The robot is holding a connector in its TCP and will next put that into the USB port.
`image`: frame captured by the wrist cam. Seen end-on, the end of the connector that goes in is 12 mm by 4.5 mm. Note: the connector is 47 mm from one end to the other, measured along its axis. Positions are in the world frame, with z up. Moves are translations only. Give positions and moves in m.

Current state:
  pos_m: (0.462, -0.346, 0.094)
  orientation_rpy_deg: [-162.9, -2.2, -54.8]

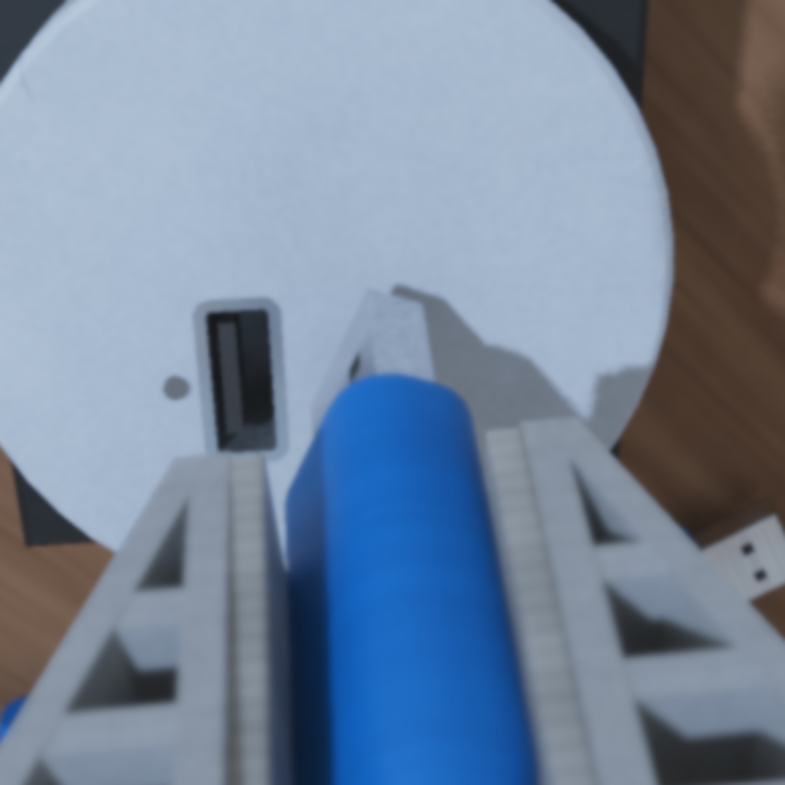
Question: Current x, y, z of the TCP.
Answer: (0.462, -0.346, 0.094)
